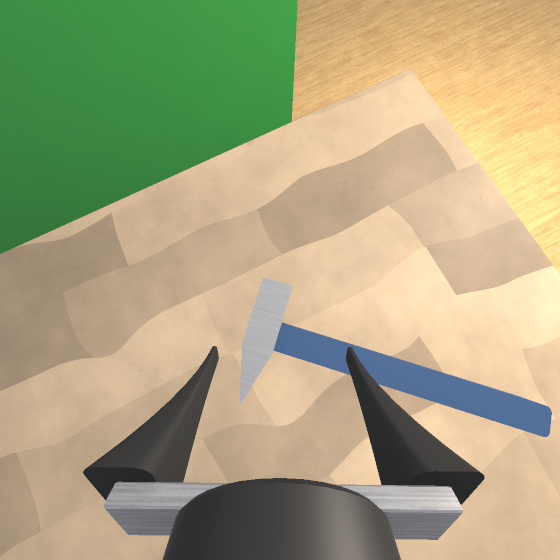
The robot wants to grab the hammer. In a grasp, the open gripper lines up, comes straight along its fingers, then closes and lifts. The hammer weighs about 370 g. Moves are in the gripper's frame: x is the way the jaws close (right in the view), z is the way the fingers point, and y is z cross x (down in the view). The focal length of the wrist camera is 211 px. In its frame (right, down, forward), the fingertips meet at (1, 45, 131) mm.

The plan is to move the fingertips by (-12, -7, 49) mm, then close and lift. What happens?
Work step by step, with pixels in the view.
Open fingertips: (219, 300) and (316, 300)
Their height above the table: 13 mm
Way in: clear.
The fingers overlap it by 17 mm from their tips.
Width at the pads: 28 mm
Once gripped, the pads press on it head-on.
Weight: about 370 g
Center of mass: (281, 333)
The pads can hold that.
Answer: It's held firmly, and lifts cleanly.
